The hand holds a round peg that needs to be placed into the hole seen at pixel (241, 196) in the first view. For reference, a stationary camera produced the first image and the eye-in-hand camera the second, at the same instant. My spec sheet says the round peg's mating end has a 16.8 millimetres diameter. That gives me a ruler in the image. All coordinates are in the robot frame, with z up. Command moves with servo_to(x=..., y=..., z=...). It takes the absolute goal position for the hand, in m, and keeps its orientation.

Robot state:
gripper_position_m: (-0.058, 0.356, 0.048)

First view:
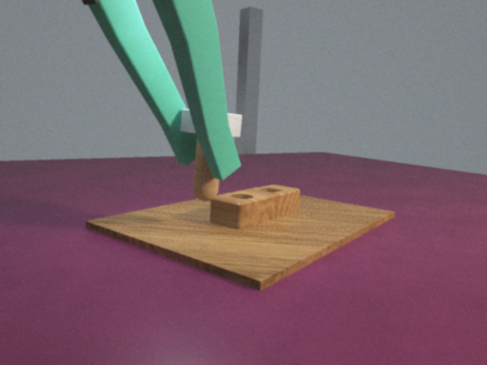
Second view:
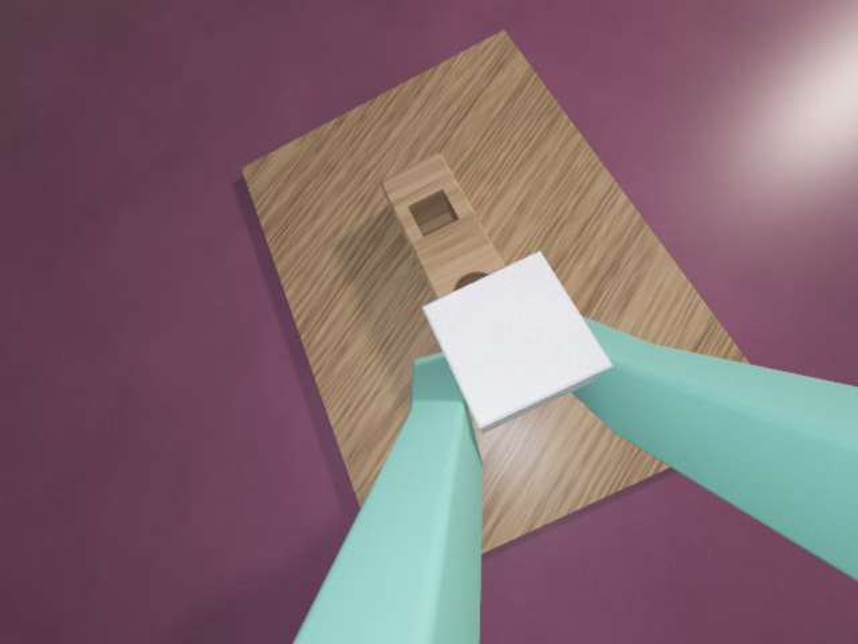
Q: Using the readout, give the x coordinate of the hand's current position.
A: -0.058 m
